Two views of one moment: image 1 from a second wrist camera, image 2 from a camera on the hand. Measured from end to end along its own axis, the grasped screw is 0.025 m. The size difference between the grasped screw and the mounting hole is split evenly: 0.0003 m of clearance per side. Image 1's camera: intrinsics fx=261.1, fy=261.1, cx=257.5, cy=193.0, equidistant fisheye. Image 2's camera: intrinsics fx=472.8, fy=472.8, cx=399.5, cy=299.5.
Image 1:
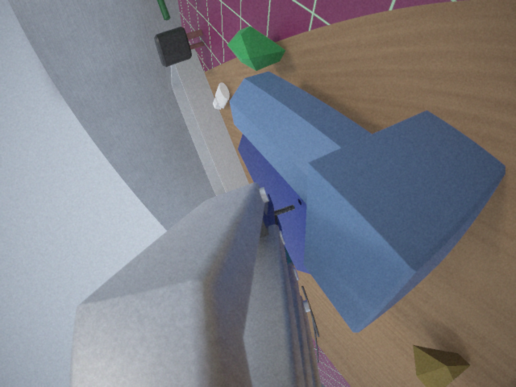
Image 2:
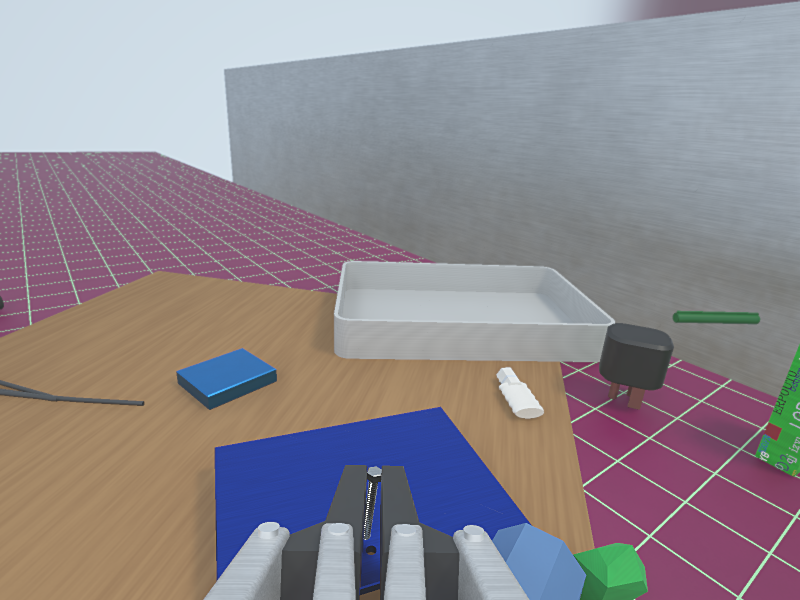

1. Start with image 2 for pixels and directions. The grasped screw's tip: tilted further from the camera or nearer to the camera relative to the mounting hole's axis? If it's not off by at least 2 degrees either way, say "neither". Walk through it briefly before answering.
Tip at [365, 536]
20 mm back along its center line: [373, 483]
If it were straight, that would be at [367, 488]
The difference has a component of 5.7 px further from the camera
At about 2.34 px/mm, that's 5.7 / 2.34 = 2.4 mm
Its tail end leans asin(2.4 / 20) = 7° that way, so its tip points nearer to the camera
Final answer: Nearer
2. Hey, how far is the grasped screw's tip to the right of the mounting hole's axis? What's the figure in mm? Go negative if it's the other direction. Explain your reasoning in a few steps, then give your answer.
Tip at [365, 536], mounting hole at [371, 550]
Gap along the axis ≈ 2.7 mm
Pushed straight in, it lands at [365, 542]
Its miss has a component of 6.0 px to the left
Scale that way ≈ 3.08 px/mm
Offset = 6.0 / 3.08 = 1.9 mm
Final answer: -1.9
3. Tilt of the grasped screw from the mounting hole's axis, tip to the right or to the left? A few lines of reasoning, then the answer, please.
Tip at [365, 536]
20 mm back along its center line: [373, 483]
If it were straight, that would be at [367, 488]
The difference has a component of 6.1 px to the right
At about 3.2 px/mm, that's 6.1 / 3.2 = 1.9 mm
Its tail end leans asin(1.9 / 20) = 5° that way, so its tip points to the left
Final answer: Left
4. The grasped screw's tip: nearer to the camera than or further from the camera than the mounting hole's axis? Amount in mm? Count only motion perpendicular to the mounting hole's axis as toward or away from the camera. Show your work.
Image 2: tip at [365, 536], mounting hole at [371, 550]
Image 1: tip at [294, 206], mounting hole at [299, 202]
Let g be the gap along the axis, d the offset away from image 2's camera, and s the offset to the right in image 2
s ≈ -1.9 mm
In image 2 it looks 3.8 mm out along the axis: 0.65 g + 0.76 d + 0.01 s = 3.8
In image 1 it looks 3.7 mm out along the axis: 0.93 g + 0.34 d - 0.12 s = 3.7
Solving: g = 2.8 mm, d = 2.7 mm
Final answer: 2.7 mm further
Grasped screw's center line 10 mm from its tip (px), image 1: [275, 213]
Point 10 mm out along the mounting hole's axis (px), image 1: [282, 210]
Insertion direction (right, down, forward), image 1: [0.88, -0.41, 0.24]
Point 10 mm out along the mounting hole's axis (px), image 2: [372, 526]
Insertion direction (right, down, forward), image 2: [-0.05, 0.93, 0.36]
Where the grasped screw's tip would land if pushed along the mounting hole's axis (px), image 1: [298, 204]
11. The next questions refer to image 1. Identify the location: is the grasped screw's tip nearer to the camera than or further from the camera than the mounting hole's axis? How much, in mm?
3.2 mm further
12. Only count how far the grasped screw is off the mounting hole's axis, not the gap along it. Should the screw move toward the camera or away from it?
toward
